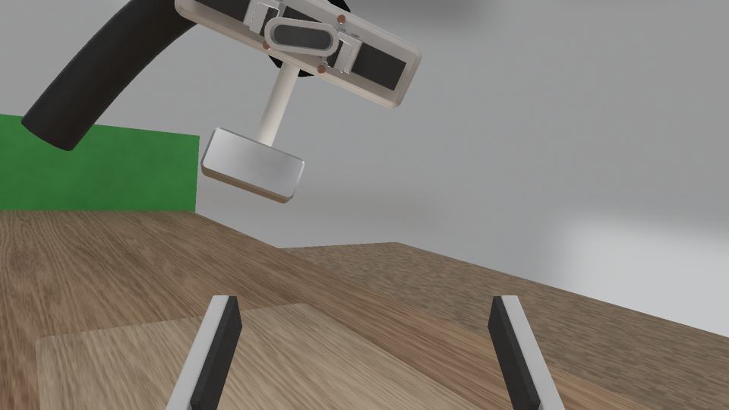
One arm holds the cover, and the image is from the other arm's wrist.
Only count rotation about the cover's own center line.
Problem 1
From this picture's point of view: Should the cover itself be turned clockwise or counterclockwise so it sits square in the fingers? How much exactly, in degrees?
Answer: clockwise, 17°
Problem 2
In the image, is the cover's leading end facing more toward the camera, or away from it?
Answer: toward
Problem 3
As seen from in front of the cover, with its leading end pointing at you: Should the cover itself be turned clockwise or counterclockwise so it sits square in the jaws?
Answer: clockwise
